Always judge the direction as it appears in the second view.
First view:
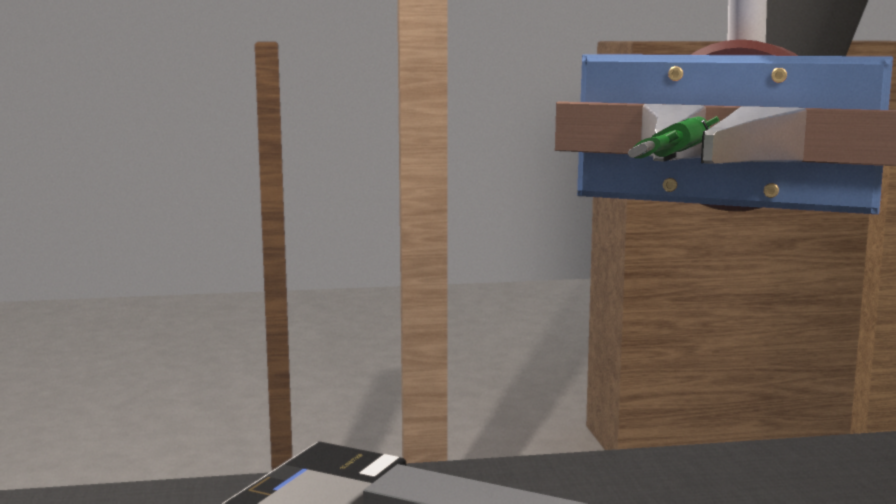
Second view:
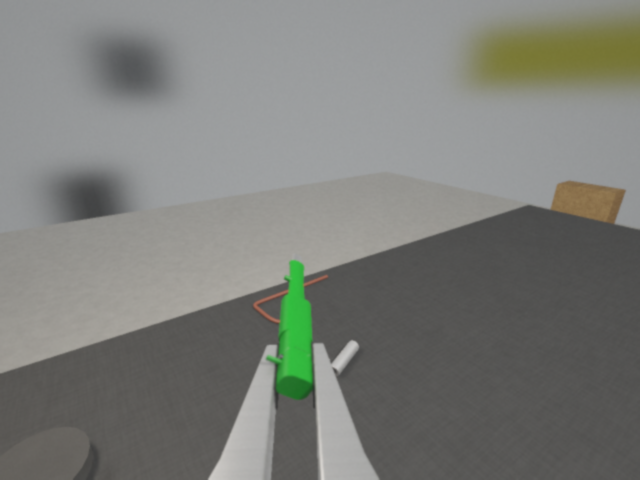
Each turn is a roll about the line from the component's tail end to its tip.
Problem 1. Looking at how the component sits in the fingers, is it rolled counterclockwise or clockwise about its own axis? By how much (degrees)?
30° clockwise

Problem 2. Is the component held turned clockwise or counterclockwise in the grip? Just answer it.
clockwise
